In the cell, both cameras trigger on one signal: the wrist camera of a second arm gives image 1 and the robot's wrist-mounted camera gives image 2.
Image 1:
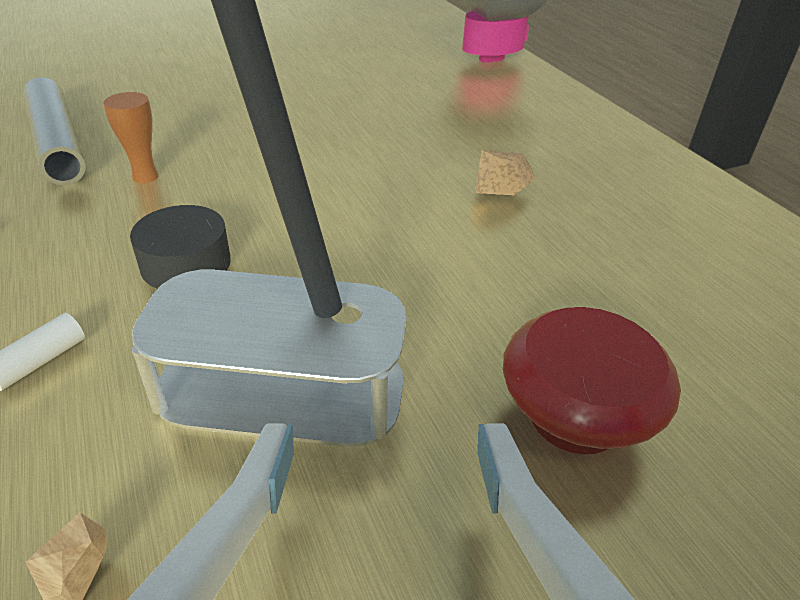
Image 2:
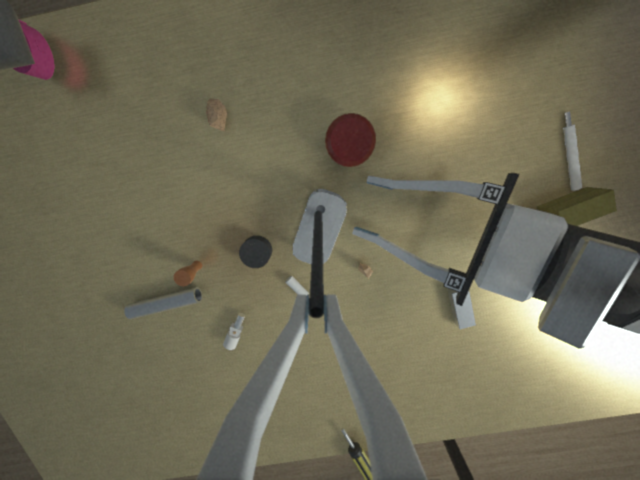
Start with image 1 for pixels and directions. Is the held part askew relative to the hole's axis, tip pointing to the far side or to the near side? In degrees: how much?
1° to the far side

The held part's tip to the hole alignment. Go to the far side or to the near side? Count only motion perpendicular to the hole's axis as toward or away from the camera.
Near side

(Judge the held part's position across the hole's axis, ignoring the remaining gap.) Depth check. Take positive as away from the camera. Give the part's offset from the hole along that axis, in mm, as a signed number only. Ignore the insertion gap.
+2

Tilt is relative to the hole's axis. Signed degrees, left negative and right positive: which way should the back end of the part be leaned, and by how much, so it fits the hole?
+10°
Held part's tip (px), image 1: (327, 307)
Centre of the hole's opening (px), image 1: (346, 313)
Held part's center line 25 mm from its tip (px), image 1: (309, 246)
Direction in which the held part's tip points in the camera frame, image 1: [0.15, 0.73, 0.67]
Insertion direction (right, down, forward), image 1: [-0.03, 0.76, 0.65]
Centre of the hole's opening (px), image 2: (320, 209)
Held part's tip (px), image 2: (318, 214)
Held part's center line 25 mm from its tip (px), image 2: (318, 223)
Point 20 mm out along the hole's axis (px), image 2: (320, 212)
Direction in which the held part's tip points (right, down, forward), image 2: [0.00, -0.45, 0.89]
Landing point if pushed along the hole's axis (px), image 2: (318, 214)
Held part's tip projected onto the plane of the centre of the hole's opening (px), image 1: (328, 310)
